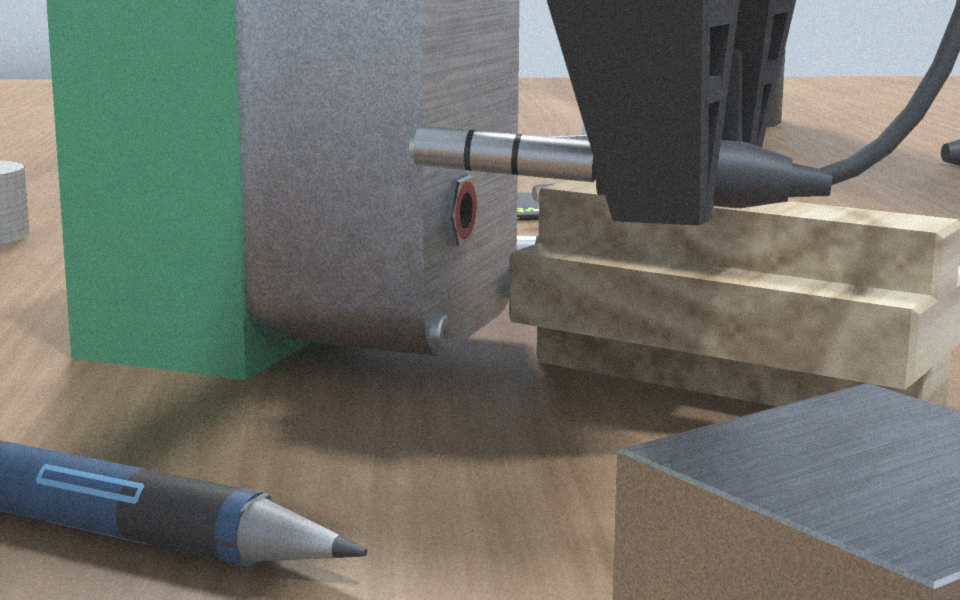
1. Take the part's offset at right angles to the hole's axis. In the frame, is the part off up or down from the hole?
up

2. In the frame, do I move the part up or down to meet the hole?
down

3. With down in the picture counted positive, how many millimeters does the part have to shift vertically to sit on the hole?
10 mm

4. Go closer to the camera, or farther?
Farther.

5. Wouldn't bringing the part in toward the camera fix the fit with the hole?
No

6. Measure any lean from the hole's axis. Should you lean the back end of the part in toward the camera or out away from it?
toward

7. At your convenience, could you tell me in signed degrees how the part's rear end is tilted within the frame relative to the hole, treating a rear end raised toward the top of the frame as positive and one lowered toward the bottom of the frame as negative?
-2°

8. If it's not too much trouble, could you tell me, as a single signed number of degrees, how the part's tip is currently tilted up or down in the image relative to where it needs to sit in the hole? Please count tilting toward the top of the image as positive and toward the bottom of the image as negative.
+2°
